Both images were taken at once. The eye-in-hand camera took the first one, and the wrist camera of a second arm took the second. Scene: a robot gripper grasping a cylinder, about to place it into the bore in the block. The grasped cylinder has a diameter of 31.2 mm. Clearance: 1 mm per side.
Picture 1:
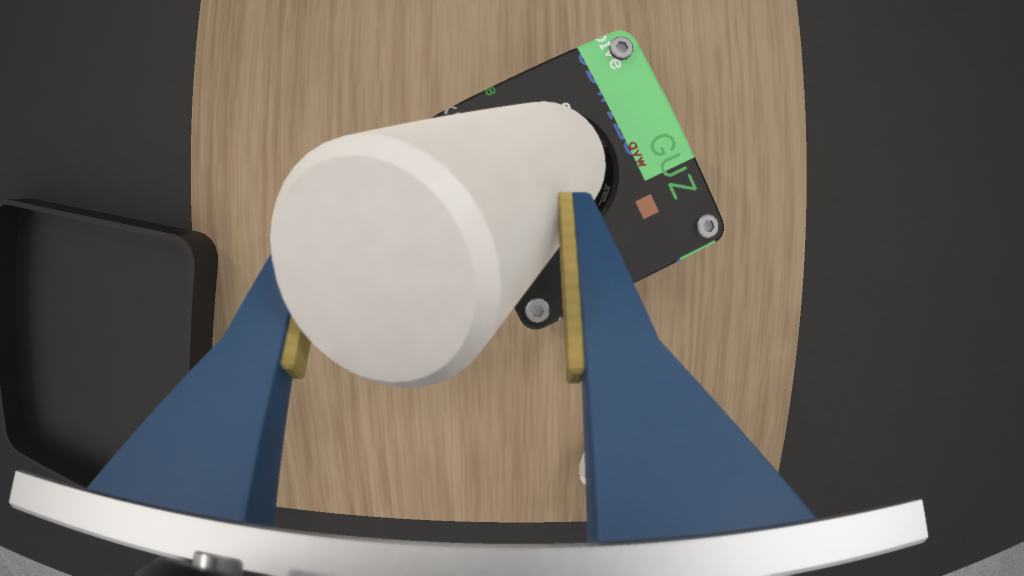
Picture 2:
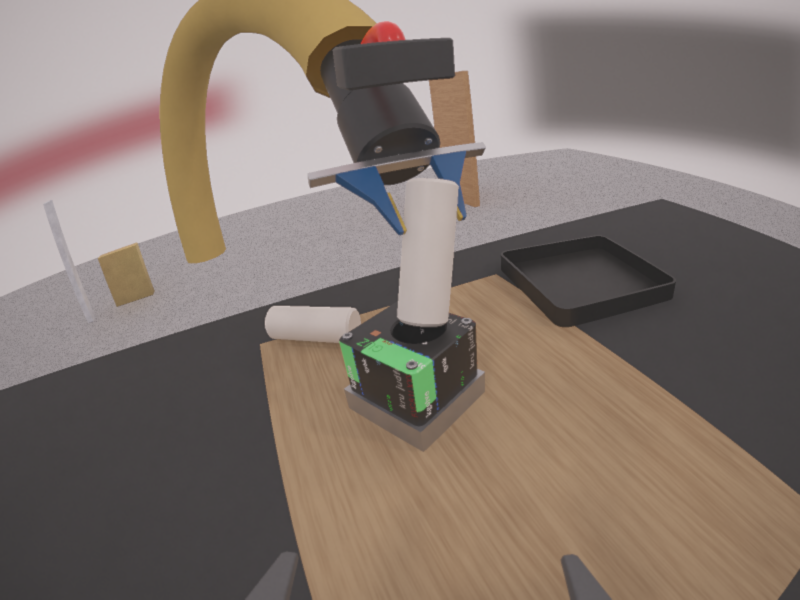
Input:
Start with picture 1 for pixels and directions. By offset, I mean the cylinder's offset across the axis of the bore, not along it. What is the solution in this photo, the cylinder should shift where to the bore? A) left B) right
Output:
B
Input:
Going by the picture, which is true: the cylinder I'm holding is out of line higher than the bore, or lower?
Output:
higher
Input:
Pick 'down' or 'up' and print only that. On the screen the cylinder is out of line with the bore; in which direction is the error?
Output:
up
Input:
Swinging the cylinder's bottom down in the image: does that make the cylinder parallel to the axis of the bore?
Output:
Yes
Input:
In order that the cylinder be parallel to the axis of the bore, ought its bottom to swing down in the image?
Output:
Yes
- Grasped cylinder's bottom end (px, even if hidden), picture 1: (545, 162)
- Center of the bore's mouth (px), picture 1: (552, 172)
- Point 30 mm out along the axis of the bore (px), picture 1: (561, 163)
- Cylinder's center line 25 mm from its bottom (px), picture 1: (517, 179)
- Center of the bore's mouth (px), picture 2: (418, 327)
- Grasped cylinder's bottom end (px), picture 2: (422, 321)
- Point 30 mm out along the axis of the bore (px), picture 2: (413, 284)
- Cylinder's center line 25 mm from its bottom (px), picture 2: (425, 280)
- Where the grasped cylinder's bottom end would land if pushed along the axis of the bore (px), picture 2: (423, 328)
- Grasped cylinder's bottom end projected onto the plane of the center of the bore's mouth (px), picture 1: (544, 163)
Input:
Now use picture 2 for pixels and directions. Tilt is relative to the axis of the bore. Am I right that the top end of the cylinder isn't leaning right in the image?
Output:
No
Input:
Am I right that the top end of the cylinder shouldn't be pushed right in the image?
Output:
Yes
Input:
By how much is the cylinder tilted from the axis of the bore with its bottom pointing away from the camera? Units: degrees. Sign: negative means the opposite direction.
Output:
-18
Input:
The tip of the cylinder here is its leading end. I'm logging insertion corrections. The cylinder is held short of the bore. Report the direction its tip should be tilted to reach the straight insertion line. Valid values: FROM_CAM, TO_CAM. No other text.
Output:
FROM_CAM
